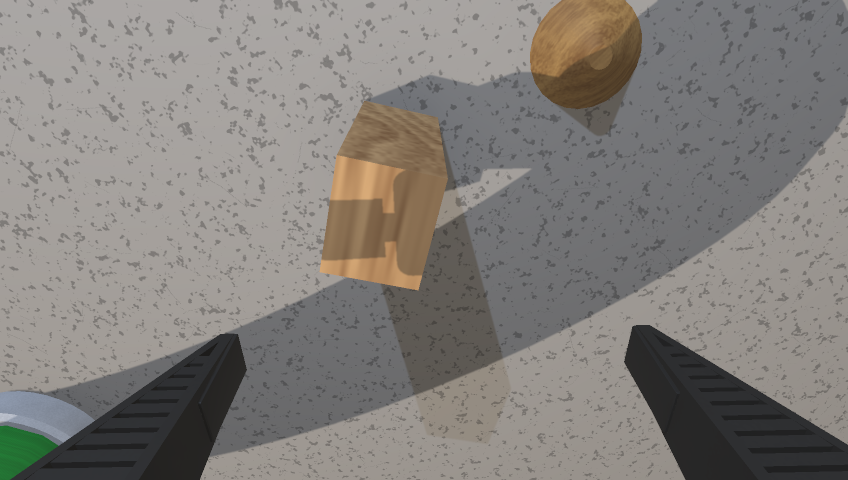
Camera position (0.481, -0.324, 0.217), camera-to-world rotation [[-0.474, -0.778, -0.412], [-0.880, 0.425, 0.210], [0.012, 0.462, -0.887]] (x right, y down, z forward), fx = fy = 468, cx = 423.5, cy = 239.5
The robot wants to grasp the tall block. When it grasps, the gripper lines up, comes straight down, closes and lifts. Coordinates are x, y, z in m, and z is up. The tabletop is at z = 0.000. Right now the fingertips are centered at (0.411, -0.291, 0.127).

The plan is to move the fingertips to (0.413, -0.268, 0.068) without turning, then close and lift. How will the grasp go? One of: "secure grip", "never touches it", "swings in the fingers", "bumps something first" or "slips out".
secure grip

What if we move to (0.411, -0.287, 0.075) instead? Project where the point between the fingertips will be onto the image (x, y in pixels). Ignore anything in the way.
(419, 252)

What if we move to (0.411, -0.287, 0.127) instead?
(421, 353)

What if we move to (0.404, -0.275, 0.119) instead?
(395, 370)

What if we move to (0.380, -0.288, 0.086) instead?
(464, 334)

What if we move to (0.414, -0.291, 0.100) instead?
(428, 279)

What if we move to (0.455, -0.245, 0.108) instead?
(202, 254)

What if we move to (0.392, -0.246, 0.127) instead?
(326, 454)

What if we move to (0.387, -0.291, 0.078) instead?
(462, 303)
